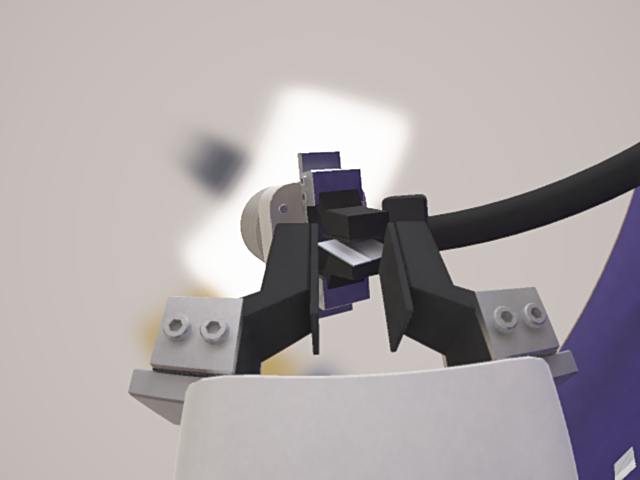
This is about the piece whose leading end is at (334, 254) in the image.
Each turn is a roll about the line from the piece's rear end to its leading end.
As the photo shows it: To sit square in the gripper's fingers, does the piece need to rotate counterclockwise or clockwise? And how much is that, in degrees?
18° counterclockwise
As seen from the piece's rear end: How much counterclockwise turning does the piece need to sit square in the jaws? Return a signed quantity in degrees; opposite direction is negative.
-18
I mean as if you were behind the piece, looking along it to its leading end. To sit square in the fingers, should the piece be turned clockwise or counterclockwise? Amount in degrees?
18° clockwise
